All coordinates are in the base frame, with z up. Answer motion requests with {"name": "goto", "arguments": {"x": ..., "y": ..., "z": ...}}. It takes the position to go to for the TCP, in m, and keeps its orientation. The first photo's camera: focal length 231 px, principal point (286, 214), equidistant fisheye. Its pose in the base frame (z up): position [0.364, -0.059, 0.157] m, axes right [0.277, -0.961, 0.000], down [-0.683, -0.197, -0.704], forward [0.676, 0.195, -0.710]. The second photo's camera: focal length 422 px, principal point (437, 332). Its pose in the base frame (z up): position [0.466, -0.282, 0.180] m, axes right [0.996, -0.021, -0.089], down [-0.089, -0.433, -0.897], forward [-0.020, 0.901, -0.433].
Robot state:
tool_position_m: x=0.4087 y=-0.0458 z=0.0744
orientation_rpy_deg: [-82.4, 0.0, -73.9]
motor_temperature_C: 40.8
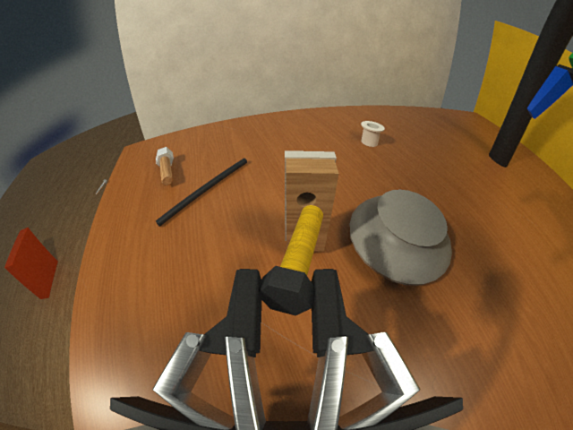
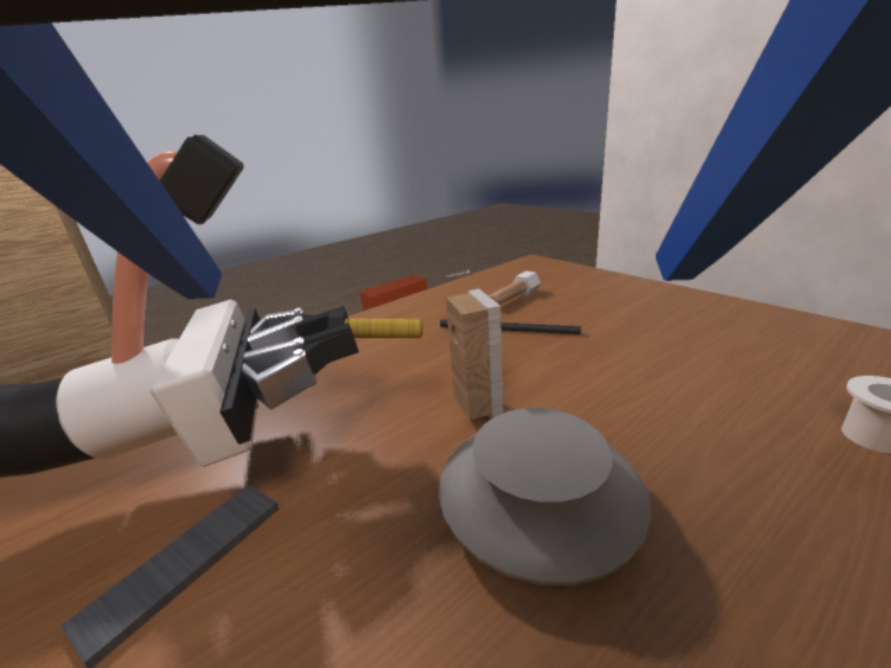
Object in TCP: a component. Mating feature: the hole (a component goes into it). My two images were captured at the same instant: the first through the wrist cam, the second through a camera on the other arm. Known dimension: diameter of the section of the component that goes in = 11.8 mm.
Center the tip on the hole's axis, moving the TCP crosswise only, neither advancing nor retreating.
{"name": "goto", "arguments": {"x": 0.4083, "y": -0.0443, "z": 0.0652}}

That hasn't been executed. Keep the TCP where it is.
{"name": "goto", "arguments": {"x": 0.4087, "y": -0.0458, "z": 0.0744}}
